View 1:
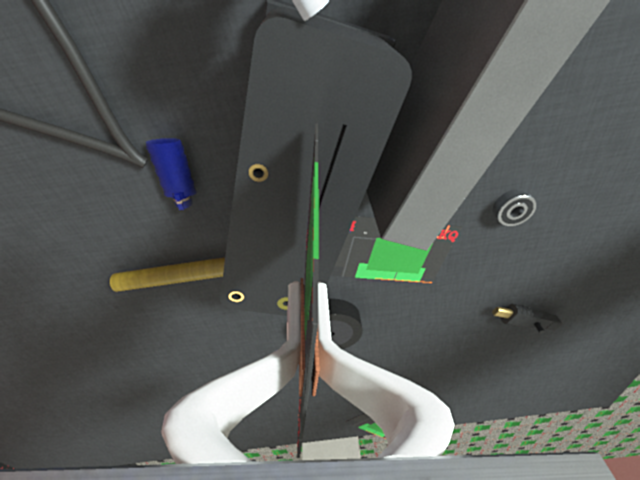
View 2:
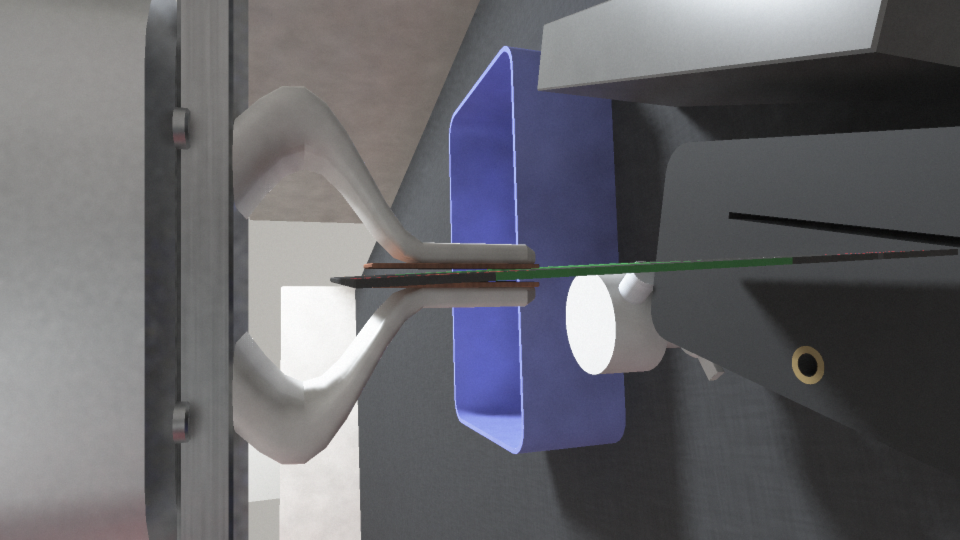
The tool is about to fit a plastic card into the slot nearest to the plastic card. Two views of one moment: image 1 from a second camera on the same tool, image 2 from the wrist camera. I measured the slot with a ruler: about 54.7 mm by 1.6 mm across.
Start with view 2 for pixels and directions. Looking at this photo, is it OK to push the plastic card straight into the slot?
No. Swing the plastic card's rear end 3° toward the top of the picture, pivoting on its tip. Roll it 10° clockwise, as seen from its rear end. Shift the plastic card 5.9 mm toward the top of the picture and 0.9 mm nearer to the camera. Then slide it straight in.
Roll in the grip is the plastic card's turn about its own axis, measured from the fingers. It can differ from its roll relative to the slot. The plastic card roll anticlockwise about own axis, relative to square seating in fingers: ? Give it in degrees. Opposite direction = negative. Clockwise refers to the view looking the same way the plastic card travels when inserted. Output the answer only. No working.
0
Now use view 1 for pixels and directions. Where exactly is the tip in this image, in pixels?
[311, 190]
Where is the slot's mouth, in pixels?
[324, 187]
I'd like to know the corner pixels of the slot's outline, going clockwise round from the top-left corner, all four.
[342, 125], [346, 126], [310, 236], [307, 235]
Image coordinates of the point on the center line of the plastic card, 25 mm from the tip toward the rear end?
[310, 227]
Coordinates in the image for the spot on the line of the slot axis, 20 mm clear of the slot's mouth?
[328, 214]
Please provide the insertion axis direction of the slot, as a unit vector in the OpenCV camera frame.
[-0.05, -0.63, 0.77]
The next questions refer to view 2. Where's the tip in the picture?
[803, 257]
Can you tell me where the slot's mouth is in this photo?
[830, 227]
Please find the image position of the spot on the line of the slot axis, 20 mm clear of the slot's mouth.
[747, 224]
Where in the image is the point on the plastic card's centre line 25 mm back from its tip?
[694, 263]
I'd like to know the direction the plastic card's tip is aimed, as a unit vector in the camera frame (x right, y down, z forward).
[0.95, -0.05, 0.32]
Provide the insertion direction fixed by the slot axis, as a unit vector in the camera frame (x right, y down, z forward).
[0.94, 0.00, 0.33]
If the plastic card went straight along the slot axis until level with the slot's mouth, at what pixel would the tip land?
[823, 257]
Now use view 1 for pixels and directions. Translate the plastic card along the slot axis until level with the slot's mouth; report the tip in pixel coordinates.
[310, 183]
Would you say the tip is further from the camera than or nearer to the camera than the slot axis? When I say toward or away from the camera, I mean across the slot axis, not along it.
Nearer
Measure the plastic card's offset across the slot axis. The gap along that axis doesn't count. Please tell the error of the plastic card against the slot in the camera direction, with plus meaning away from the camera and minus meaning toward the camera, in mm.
-2.3 mm
